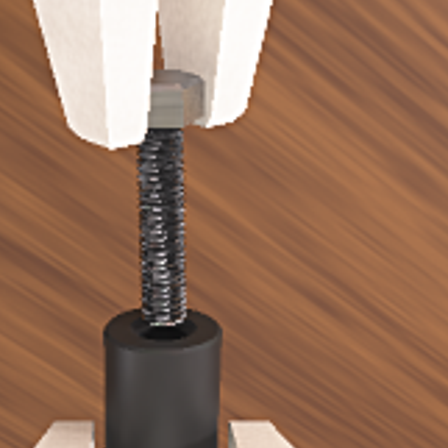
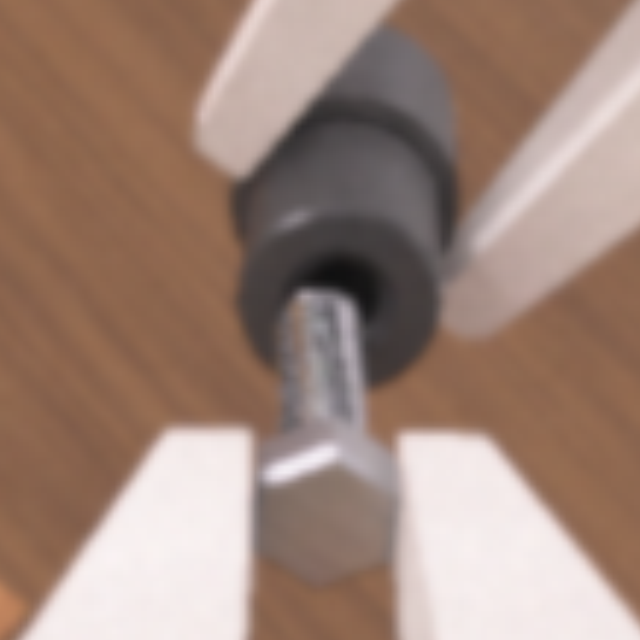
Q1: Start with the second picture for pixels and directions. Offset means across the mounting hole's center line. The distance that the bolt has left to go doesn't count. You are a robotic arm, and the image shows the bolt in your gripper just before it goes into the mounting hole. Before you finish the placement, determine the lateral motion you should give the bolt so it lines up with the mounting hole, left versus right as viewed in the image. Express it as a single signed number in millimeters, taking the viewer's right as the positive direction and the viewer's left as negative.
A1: +1.1 mm
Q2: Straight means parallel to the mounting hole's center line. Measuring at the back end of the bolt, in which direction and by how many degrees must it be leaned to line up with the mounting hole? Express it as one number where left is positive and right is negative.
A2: +2°
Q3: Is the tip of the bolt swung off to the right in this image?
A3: No.
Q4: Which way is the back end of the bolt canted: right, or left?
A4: It's canted right.
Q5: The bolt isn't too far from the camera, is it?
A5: Yes, it is.
